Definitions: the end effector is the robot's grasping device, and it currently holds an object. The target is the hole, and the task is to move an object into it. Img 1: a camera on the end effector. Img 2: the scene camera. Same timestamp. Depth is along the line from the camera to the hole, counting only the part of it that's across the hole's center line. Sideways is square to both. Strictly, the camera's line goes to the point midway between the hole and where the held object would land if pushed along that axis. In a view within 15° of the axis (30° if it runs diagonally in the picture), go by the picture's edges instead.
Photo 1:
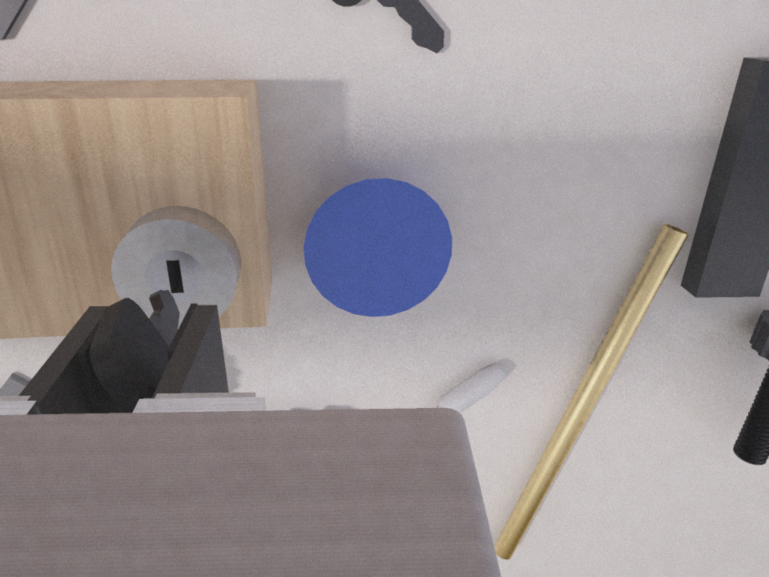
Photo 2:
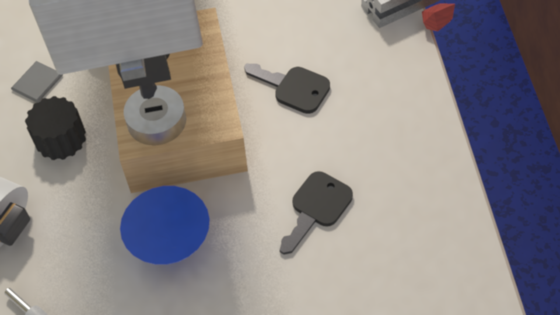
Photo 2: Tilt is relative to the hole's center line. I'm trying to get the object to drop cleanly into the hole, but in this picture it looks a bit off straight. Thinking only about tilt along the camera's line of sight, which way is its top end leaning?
Toward the camera
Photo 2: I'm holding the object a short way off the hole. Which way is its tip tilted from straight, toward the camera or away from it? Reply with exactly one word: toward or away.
away
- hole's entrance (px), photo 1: (175, 276)
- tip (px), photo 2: (150, 96)
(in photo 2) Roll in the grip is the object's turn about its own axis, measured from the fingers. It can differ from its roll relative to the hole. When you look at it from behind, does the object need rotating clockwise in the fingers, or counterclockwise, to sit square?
clockwise
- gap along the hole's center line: 11 mm
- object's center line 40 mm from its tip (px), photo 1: (148, 387)
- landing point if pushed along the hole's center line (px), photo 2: (153, 109)
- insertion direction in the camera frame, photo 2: [0.03, 0.55, 0.83]
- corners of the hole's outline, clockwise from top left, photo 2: (144, 108), (162, 105), (162, 110), (145, 113)
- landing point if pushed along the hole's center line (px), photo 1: (175, 276)
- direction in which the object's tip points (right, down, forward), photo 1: [-0.24, -0.38, 0.89]
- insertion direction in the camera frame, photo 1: [-0.11, -0.43, 0.89]
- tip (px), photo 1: (166, 296)
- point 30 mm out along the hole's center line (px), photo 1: (146, 339)
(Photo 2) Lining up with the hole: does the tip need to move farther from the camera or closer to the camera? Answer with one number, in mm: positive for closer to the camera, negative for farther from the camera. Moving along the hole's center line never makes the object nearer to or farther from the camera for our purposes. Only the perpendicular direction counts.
0
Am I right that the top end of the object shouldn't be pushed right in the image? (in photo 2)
Yes
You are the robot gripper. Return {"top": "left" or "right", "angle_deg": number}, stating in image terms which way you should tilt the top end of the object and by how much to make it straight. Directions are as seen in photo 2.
{"top": "left", "angle_deg": 2}
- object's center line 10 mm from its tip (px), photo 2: (148, 85)
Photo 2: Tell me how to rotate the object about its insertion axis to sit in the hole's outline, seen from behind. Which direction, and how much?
Clockwise, 24 degrees
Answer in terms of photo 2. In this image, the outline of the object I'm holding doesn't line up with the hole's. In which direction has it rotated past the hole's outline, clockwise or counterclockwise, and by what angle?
Counterclockwise, 24°.
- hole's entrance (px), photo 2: (153, 109)
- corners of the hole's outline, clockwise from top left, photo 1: (165, 260), (179, 260), (184, 292), (171, 293)
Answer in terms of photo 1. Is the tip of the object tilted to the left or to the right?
The tip is tilted to the left.
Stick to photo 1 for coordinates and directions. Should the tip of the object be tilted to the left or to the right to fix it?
The tip should be tilted to the right.
